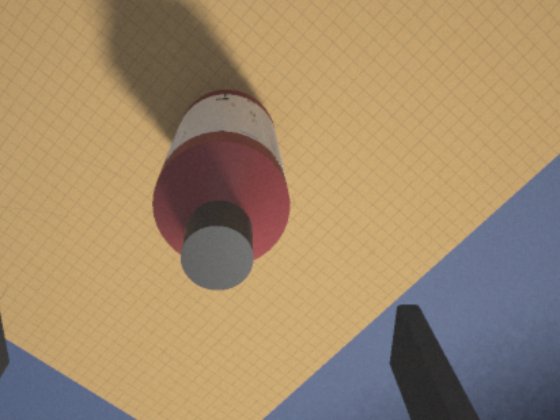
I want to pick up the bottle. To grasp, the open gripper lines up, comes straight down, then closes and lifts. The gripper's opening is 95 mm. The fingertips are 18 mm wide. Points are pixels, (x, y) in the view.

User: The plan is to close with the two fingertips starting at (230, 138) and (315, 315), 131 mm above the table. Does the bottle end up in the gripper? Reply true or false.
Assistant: false
